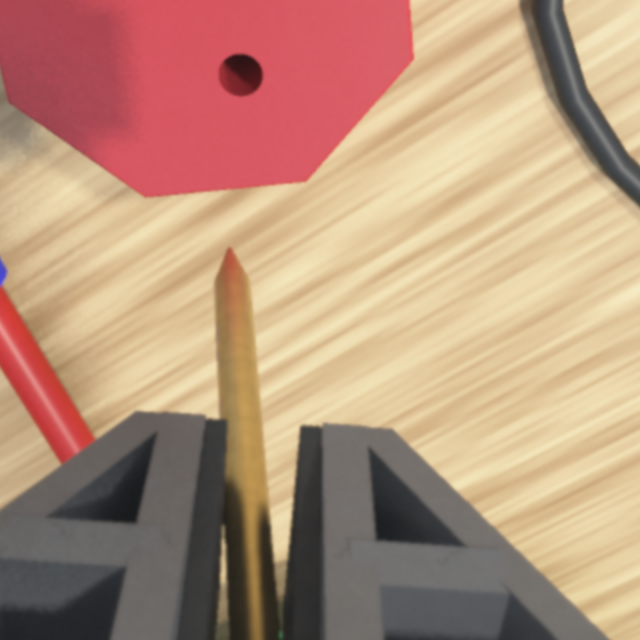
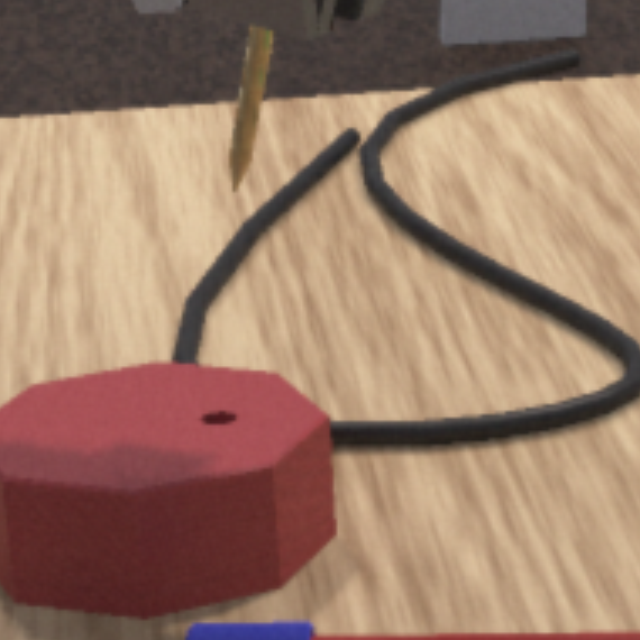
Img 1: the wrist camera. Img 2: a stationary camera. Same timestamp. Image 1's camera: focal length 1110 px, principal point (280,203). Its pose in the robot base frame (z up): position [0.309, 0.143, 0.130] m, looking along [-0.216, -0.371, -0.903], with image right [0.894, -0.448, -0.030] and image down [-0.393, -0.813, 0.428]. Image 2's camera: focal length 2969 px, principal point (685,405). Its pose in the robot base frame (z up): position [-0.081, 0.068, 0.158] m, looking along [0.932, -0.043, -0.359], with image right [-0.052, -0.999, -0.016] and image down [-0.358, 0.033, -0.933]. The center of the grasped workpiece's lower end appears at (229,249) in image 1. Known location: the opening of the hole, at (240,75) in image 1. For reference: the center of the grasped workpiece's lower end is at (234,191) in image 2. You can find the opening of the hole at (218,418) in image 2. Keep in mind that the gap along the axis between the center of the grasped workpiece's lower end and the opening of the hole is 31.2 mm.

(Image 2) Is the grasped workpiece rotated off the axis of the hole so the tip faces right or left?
left
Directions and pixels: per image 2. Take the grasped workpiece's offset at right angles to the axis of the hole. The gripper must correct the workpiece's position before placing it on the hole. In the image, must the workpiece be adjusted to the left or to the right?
To the left
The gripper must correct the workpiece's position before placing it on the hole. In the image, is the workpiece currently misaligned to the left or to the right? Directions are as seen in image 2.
To the right
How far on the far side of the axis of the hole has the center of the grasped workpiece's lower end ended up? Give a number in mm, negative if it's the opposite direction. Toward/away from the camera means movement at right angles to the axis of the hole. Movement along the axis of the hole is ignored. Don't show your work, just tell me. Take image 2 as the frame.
-1.6
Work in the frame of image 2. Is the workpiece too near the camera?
Yes
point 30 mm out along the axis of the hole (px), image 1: (218,194)
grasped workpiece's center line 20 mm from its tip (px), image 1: (241,435)
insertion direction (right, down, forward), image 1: [0.03, -0.43, 0.90]
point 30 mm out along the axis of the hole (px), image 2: (201,199)
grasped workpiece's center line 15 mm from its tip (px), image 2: (253,79)
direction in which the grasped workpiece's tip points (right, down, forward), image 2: [-0.21, 0.92, 0.34]
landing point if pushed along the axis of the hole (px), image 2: (251,420)
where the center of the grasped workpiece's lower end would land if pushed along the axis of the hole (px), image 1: (250,114)
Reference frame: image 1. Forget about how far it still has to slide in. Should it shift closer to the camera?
Yes
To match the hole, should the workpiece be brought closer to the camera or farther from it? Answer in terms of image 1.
Closer
